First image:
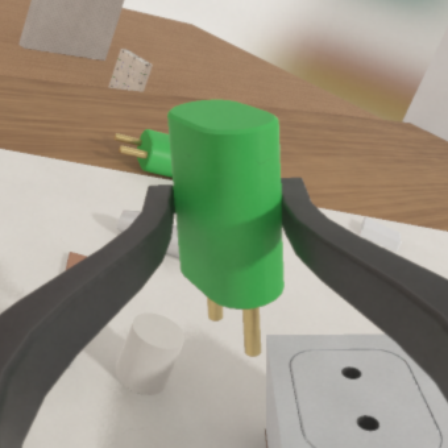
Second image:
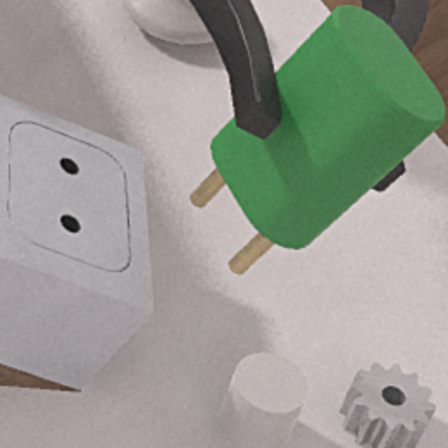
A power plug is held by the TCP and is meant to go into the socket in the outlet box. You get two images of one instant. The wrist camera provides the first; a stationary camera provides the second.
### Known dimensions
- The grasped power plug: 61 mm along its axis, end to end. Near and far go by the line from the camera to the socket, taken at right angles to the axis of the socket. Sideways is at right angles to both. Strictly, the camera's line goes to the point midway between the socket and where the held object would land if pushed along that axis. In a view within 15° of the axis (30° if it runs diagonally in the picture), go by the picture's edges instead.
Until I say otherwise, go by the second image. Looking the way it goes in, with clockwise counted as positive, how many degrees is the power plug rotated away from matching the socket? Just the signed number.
-29

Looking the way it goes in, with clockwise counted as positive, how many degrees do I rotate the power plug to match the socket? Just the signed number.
+29

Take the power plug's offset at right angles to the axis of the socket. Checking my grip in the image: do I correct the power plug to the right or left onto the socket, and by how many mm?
Left, 31.6 mm

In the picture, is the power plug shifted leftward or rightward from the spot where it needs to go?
It's shifted rightward.

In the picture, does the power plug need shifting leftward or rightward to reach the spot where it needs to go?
It needs shifting leftward.

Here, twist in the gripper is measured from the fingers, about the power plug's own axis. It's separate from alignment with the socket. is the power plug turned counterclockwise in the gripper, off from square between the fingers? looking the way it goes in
yes

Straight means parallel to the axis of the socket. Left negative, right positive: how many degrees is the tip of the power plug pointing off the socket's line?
-2°
